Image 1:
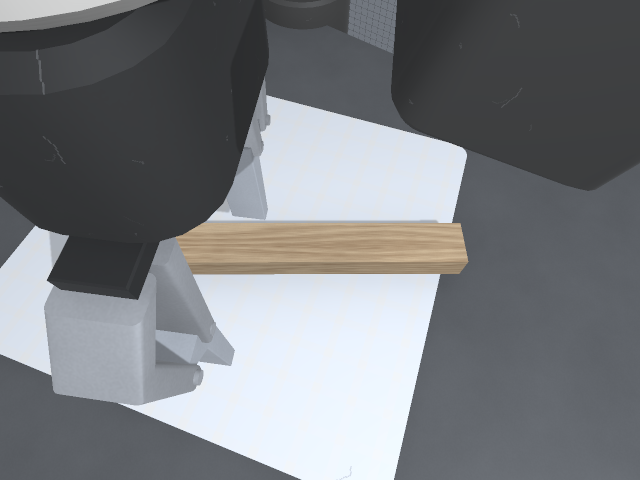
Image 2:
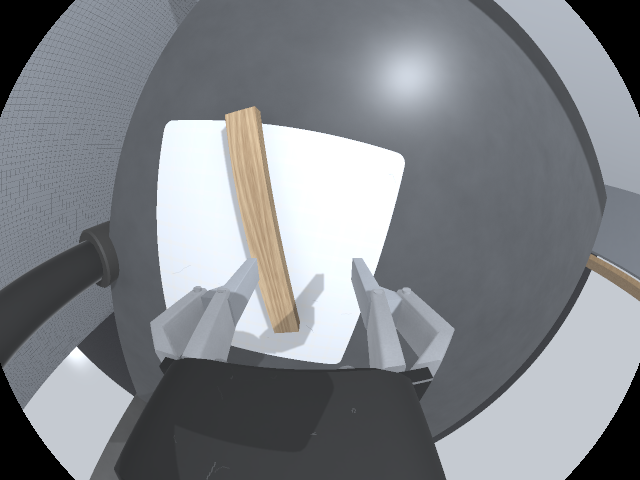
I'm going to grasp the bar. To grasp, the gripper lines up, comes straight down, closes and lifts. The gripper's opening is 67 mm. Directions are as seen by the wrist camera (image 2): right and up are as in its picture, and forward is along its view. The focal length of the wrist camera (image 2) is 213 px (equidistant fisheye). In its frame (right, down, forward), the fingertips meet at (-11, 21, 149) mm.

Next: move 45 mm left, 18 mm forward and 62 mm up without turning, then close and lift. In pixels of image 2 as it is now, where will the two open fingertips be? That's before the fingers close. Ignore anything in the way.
(216, 192) and (291, 188)

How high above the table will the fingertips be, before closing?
11 mm

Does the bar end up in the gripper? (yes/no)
yes
